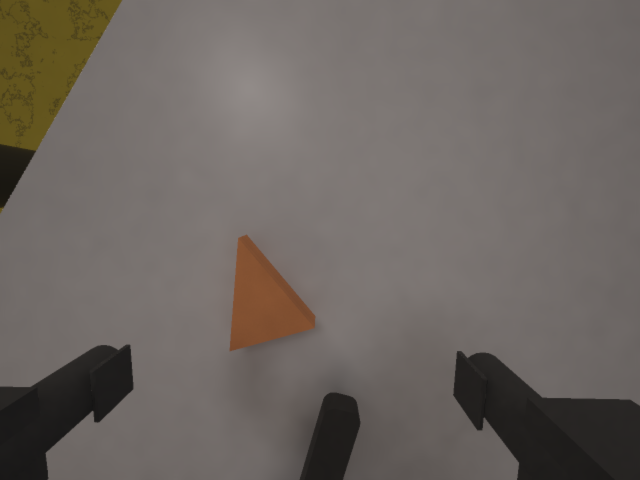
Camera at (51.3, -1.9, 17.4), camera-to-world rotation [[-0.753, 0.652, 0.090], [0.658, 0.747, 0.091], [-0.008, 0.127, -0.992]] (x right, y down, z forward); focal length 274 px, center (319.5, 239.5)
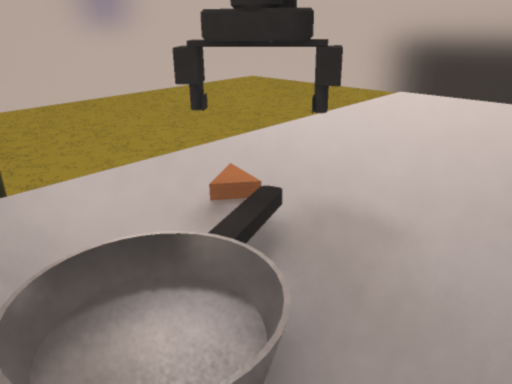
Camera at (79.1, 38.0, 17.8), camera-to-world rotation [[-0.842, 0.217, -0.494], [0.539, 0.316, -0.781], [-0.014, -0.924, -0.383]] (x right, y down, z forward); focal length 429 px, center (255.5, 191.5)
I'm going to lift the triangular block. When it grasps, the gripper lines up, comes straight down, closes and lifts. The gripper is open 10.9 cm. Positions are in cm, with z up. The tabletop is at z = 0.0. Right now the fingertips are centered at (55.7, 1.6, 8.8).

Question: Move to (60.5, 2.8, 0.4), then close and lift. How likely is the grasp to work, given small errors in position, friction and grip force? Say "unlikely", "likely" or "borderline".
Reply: borderline

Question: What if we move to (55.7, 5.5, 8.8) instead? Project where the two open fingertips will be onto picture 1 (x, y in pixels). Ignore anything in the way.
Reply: (211, 444) and (521, 450)

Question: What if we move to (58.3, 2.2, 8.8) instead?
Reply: (94, 423) and (406, 430)

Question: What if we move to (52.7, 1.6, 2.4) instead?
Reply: (247, 267) and (443, 270)

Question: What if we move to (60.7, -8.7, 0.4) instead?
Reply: (51, 220) and (224, 223)

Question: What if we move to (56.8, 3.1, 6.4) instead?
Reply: (176, 374) and (429, 379)

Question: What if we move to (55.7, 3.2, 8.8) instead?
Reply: (165, 398) and (482, 405)

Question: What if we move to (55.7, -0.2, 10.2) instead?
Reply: (51, 350) and (438, 357)
